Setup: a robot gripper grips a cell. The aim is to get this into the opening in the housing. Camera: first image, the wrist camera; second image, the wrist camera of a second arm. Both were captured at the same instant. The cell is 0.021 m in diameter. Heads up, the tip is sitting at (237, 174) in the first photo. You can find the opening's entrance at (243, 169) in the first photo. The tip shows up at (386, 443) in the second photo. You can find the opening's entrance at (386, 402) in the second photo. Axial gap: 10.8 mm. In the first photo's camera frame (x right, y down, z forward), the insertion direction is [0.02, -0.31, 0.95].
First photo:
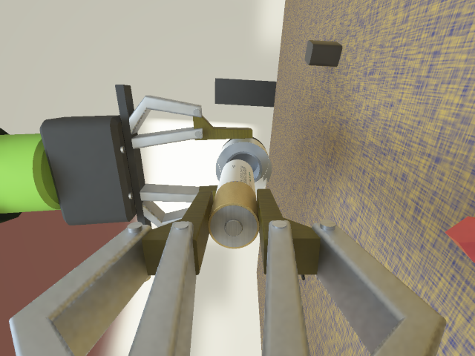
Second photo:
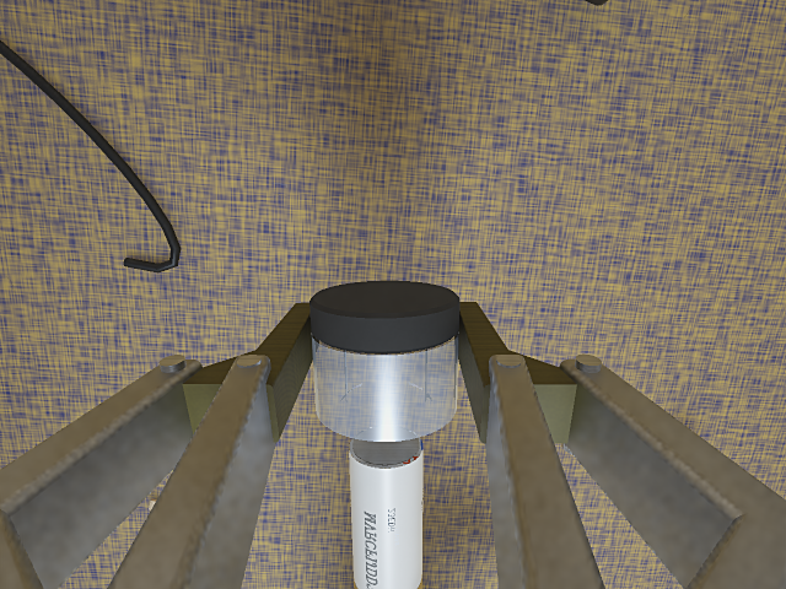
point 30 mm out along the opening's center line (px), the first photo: (243, 184)
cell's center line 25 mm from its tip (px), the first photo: (236, 187)
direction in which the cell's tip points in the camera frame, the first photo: [0.02, -0.31, 0.95]
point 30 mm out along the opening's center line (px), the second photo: (387, 492)
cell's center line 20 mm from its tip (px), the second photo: (386, 504)
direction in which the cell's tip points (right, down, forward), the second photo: [-0.01, -0.97, -0.23]
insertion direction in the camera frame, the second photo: [-0.01, -0.97, -0.23]
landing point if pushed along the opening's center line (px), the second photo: (385, 409)
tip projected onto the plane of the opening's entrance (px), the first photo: (237, 170)
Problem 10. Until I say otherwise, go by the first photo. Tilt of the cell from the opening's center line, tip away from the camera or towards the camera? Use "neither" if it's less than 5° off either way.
neither
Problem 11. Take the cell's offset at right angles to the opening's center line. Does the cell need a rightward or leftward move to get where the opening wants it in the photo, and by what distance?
Rightward, 4.0 mm
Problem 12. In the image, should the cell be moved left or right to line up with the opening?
Right
